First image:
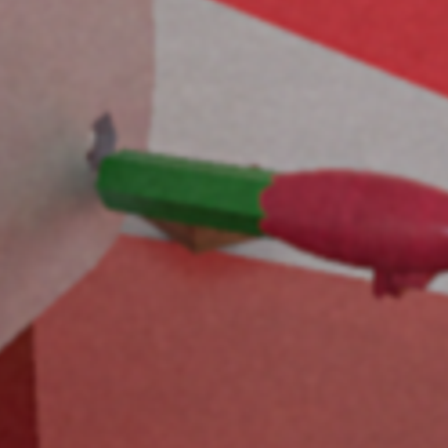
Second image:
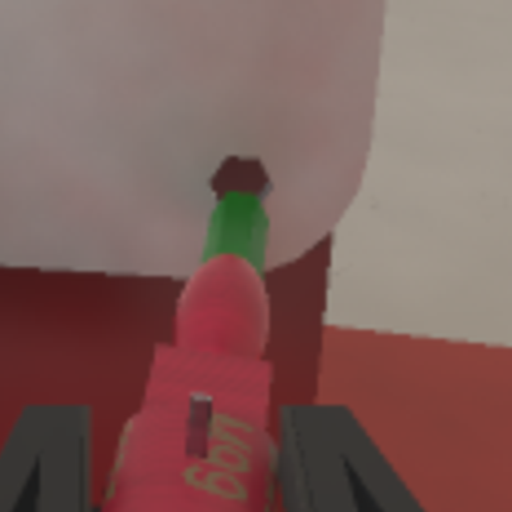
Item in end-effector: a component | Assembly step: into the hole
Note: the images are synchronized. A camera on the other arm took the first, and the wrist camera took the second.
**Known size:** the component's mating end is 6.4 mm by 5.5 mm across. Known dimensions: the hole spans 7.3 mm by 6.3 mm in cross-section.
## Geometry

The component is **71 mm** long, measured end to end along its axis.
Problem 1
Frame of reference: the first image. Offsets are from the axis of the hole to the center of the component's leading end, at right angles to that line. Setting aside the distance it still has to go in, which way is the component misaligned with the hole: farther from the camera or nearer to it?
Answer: Farther
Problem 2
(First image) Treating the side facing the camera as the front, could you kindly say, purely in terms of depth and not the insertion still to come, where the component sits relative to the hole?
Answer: Behind it
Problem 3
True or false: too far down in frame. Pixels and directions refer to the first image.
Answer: True
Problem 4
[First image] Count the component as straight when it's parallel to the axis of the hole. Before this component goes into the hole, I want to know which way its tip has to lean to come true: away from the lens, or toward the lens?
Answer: Toward the lens
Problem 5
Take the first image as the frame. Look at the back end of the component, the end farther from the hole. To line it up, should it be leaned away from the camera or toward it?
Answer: Away
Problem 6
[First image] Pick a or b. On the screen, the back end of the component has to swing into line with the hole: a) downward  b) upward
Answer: b
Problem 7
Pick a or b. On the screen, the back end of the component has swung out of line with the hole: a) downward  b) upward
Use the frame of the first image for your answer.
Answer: a
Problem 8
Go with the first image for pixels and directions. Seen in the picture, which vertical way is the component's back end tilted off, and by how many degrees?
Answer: Down, 2°
